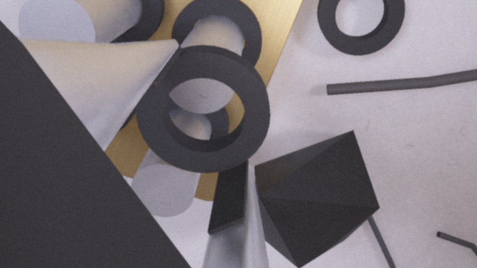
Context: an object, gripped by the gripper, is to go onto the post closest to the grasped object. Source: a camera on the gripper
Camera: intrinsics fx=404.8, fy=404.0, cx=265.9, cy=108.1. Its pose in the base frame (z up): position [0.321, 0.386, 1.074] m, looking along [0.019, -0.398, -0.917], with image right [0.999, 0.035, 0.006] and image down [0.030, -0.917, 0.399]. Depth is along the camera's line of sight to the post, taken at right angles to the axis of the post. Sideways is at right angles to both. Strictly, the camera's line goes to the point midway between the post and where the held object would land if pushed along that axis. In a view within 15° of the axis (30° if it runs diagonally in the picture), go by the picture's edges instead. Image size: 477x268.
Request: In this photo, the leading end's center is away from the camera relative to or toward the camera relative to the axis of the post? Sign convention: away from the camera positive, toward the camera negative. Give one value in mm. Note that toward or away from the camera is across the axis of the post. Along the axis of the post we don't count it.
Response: 4.6
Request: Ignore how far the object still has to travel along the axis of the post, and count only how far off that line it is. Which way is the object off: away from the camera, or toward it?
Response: away
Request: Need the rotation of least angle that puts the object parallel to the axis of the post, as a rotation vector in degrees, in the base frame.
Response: [-1, -3, 0]
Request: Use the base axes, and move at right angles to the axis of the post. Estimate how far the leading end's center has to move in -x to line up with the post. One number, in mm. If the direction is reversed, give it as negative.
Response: 2.6
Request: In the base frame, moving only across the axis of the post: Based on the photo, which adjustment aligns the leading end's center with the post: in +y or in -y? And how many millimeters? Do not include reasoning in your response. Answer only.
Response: +y, 5.9 mm
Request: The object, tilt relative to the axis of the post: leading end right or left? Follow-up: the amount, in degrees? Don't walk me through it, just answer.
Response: left, 2.8°
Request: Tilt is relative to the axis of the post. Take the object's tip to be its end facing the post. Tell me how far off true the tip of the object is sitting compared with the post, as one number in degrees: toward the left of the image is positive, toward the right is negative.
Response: 2.8°
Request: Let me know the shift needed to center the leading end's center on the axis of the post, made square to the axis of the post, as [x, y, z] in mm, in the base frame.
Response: [-2.6, 5.9, 0.0]
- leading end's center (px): [206, 105]
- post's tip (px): [200, 81]
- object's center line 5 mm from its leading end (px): [204, 112]
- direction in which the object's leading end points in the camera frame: [-0.05, -0.41, 0.91]
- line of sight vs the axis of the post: 21.5°
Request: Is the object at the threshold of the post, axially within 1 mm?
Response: no
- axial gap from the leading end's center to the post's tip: 5.9 mm
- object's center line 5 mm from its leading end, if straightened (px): [204, 112]
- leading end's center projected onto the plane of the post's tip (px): [208, 98]
